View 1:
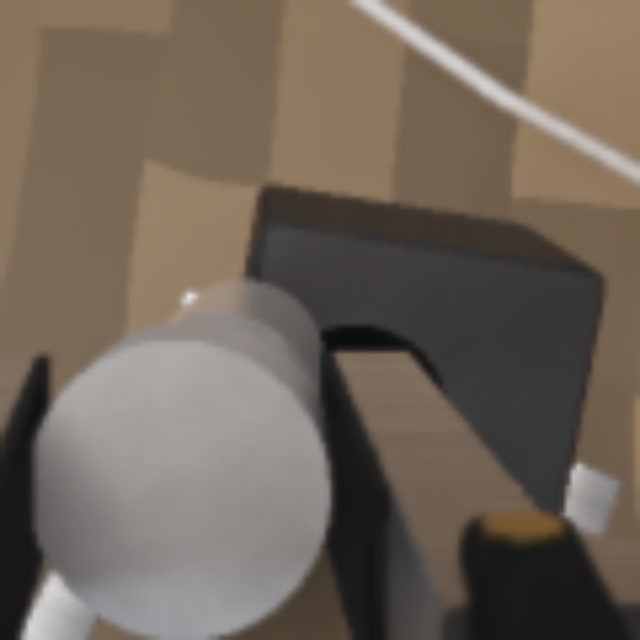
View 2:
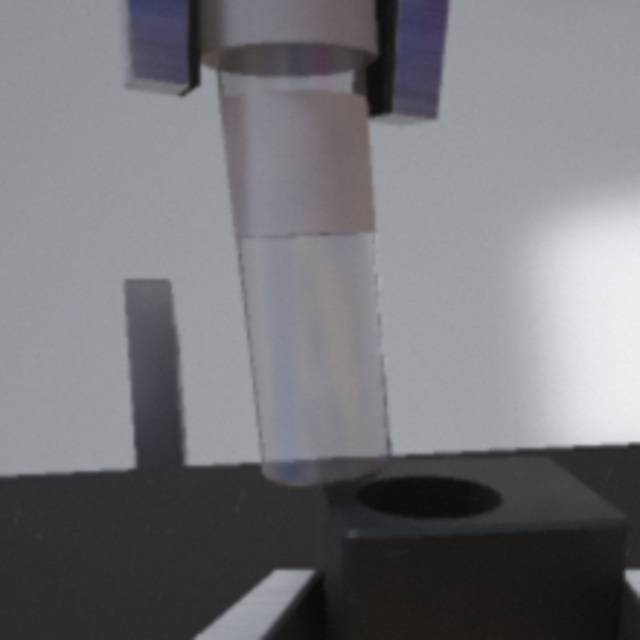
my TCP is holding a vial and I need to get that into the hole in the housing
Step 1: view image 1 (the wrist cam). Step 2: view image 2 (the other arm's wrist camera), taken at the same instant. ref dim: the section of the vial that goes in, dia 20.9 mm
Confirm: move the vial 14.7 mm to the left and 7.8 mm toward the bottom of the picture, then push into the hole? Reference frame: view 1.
No. That move goes the wrong way. Tilt the vial's tail end 4.2° to the right and 2.8° toward the bottom of the picture, pivoting on its leading end. Shift the vial 14.7 mm to the right and 7.8 mm toward the bottom of the picture. Then slide it straight in.
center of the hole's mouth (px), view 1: [355, 414]
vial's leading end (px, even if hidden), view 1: [243, 360]
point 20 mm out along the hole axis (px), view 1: [367, 453]
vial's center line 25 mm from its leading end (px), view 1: [227, 392]
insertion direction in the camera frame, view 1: [0.02, -0.12, 0.99]
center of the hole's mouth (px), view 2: [429, 495]
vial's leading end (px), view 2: [328, 470]
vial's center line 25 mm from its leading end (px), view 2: [313, 314]
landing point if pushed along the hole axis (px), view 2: [328, 489]
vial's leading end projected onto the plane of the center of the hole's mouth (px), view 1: [243, 355]
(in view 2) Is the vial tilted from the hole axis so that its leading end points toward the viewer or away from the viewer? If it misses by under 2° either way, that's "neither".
neither
